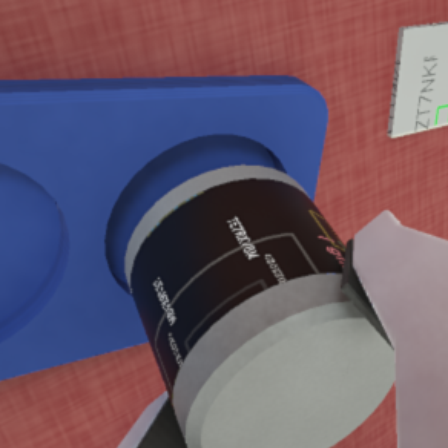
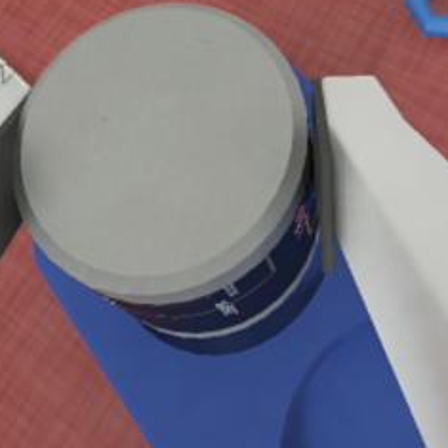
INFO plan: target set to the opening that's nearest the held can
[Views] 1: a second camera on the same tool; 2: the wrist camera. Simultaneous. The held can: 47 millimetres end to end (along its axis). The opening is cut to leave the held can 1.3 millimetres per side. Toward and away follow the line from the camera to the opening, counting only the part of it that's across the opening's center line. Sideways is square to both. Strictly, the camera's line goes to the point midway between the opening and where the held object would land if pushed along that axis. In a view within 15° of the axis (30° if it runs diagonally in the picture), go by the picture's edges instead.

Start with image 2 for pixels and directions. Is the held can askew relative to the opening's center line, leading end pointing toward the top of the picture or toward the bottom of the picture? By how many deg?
down, 1.0 degrees
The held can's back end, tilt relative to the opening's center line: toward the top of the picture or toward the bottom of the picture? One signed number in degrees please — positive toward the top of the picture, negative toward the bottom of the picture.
1.0
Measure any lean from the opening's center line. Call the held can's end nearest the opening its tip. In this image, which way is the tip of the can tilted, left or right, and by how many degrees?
Left, 9.2 degrees
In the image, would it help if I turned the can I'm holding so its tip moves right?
Yes
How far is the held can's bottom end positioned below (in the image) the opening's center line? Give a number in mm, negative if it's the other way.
-0.7
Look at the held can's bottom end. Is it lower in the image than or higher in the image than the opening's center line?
higher
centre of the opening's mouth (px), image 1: (205, 224)
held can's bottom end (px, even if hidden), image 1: (222, 240)
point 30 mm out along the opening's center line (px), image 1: (267, 294)
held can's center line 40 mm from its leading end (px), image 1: (292, 371)
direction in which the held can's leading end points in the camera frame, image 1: [-0.49, -0.54, 0.68]
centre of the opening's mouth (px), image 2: (221, 224)
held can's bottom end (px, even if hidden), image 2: (208, 212)
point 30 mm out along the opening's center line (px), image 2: (166, 185)
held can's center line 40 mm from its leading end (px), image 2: (166, 145)
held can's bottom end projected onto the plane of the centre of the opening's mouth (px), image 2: (220, 221)
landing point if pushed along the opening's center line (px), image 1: (208, 225)
